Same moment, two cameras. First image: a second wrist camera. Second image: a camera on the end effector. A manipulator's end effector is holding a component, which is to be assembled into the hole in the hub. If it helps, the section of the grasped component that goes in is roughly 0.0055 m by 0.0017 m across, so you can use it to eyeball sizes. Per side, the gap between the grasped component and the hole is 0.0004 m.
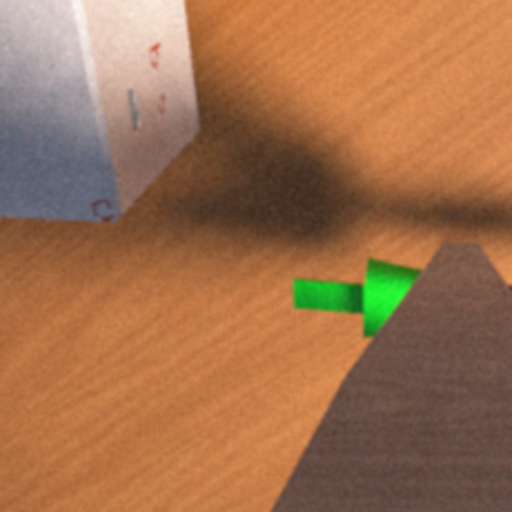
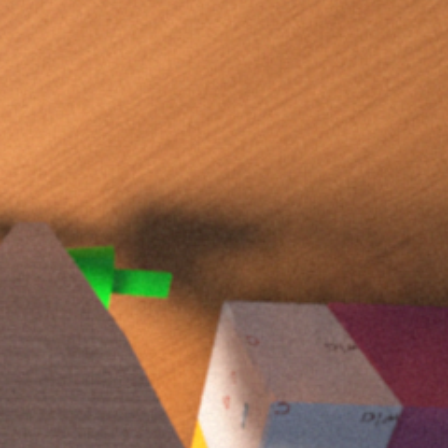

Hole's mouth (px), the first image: [134, 110]
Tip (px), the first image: [293, 292]
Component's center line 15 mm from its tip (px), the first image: [385, 299]
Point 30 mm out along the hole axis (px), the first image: [347, 120]
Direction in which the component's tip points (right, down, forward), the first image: [-1.00, -0.08, -0.02]
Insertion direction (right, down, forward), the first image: [-1.00, -0.05, 0.00]
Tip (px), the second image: [168, 284]
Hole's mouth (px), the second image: [244, 415]
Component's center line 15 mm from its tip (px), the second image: [92, 278]
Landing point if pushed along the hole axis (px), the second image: [271, 288]
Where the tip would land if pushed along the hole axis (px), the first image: [170, 286]

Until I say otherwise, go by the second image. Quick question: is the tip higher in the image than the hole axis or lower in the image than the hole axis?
Higher

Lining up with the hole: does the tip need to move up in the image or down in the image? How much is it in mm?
Down, 26.1 mm

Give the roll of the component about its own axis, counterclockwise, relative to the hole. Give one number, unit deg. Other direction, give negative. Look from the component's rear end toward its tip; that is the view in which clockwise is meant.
-0.1

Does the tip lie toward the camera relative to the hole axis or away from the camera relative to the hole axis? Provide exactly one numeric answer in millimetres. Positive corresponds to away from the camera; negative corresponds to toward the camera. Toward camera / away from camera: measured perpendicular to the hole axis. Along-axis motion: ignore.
-14.2

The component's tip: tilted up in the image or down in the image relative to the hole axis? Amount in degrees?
Down, 1.9 degrees

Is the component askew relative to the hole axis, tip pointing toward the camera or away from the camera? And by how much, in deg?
Away, 1.3 degrees
